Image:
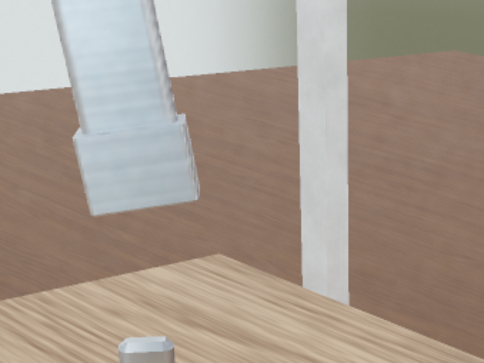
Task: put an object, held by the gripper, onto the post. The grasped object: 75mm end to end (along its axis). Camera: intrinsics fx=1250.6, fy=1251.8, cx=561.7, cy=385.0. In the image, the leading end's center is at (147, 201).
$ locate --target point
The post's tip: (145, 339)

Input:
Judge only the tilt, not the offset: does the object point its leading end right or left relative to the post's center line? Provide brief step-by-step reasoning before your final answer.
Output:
Leading end at (147, 201)
20 mm back along its center line: (115, 56)
If it were straight, that would be at (137, 56)
The difference has a component of 21.7 px left
At about 7.83 px/mm, that's 21.7 / 7.83 = 2.8 mm
Its tail end leans asin(2.8 / 20) = 8° that way, so its leading end points right
Answer: right
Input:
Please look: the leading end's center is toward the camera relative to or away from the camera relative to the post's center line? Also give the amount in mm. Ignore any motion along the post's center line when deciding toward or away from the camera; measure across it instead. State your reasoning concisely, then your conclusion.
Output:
Leading end at (147, 201), post at (145, 339)
Gap along the axis ≈ 20.9 mm
Pushed straight on, it lands at (157, 340)
Its miss has a component of 1.5 px toward the camera
Scale that way ≈ 2.43 px/mm
Offset = 1.5 / 2.43 = 0.6 mm
Answer: toward, 0.6 mm
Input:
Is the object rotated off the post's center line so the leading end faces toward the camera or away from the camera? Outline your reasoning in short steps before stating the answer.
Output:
If it were straight, the object would be seen about 75° from end-on
It's seen about 80° from end-on
Its tail end leans 80 - 75 = 5° away from the camera, so its leading end points toward the camera
Answer: toward
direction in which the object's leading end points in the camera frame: [0.10, 0.93, 0.36]
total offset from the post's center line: 1.7 mm
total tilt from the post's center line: 9 degrees
